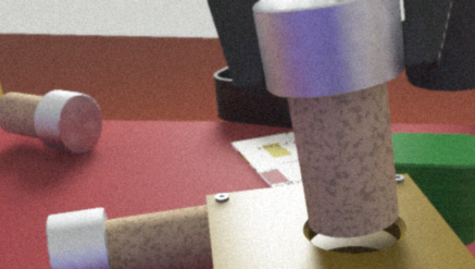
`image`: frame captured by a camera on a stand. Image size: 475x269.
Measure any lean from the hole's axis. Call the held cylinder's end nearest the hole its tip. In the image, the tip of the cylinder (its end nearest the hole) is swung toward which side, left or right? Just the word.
right

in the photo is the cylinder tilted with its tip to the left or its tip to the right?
right
